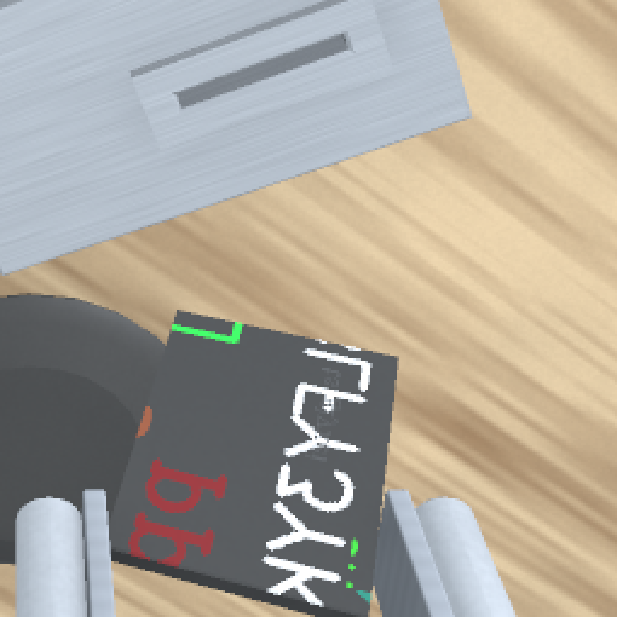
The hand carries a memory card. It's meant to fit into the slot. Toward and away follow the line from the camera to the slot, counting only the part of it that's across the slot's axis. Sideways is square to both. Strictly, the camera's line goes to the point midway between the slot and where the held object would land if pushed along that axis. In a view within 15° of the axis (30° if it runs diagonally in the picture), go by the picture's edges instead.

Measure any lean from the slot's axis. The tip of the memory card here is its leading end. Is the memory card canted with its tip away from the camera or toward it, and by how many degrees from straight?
Tip toward the camera, 2°
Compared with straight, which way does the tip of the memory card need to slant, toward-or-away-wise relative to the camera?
Away from the camera
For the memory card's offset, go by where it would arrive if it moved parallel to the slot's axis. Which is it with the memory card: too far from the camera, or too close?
Too far from the camera, 7.7 mm.
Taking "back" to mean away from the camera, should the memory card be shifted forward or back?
forward
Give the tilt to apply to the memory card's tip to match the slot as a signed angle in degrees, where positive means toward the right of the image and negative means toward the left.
-20°
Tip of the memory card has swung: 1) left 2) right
2
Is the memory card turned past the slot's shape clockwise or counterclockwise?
clockwise
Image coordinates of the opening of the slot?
(262, 73)
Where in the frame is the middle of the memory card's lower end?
(284, 338)
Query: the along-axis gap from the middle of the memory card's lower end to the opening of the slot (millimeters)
46.3
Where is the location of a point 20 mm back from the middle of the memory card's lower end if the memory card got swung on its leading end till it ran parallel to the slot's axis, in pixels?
(322, 469)
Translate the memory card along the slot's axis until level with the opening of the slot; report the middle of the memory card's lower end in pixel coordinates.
(226, 135)
